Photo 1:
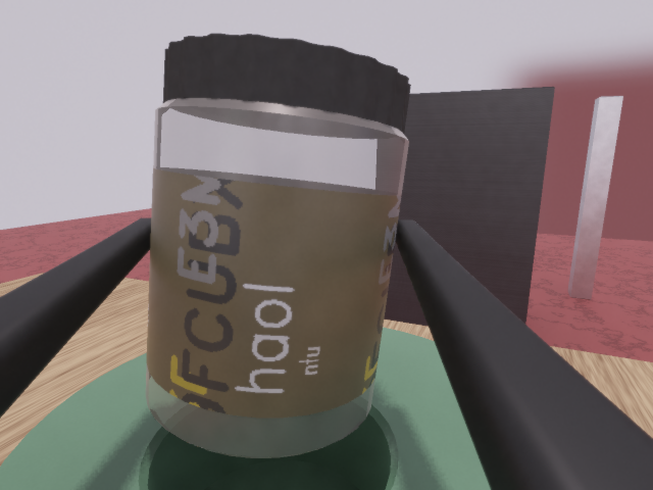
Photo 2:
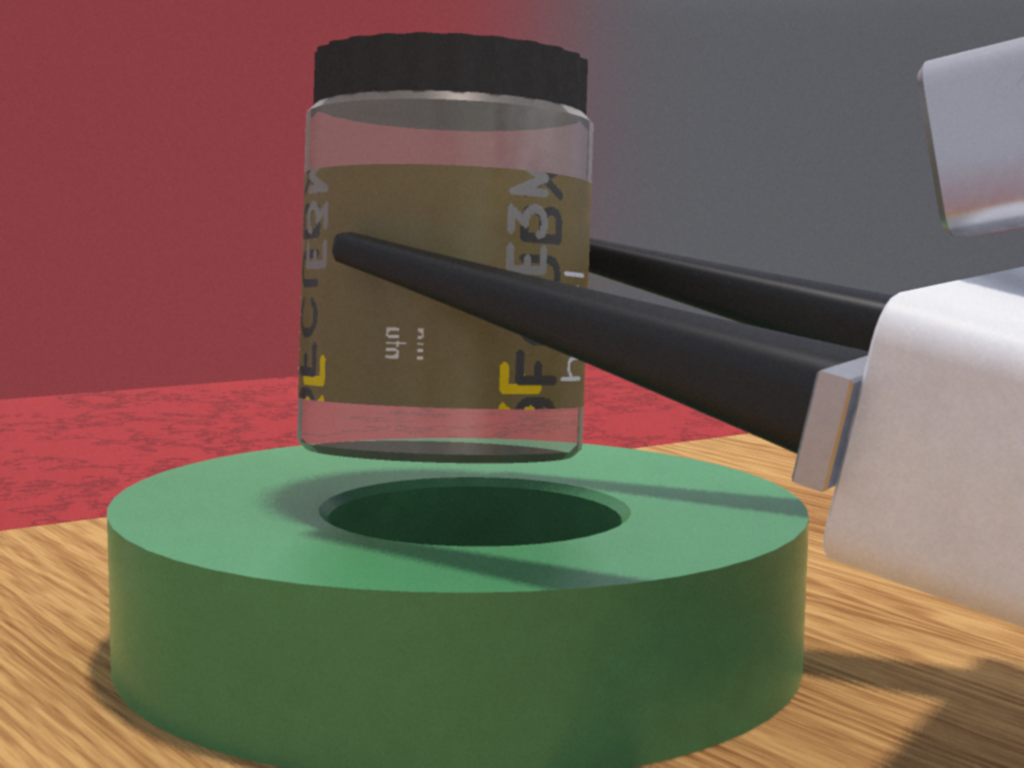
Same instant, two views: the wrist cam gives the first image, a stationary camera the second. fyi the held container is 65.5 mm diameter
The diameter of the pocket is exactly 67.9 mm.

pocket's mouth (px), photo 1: (273, 441)
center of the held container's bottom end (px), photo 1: (263, 386)
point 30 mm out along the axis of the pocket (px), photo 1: (271, 347)
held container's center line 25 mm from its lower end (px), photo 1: (270, 308)
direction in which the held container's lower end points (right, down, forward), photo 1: [-0.11, 0.98, 0.18]
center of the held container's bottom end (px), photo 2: (439, 451)
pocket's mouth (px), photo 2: (475, 508)
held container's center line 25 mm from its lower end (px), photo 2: (443, 342)
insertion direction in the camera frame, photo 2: [-0.01, 0.99, 0.14]
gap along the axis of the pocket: 13.2 mm
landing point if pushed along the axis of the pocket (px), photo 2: (439, 507)
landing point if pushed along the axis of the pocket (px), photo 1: (264, 425)

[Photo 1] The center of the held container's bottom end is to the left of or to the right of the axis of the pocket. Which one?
left

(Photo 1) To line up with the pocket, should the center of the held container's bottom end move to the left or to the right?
right

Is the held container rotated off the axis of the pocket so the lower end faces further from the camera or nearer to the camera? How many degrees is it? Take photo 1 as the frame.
1 degree nearer

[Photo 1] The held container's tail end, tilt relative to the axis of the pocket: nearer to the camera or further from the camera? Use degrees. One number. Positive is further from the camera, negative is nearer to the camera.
1

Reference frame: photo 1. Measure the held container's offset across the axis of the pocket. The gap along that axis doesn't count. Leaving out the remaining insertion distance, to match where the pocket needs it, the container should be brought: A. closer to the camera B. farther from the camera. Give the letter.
A

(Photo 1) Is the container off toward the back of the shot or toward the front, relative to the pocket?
Toward the back

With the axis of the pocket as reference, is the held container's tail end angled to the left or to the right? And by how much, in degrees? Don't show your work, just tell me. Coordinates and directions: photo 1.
6 degrees right
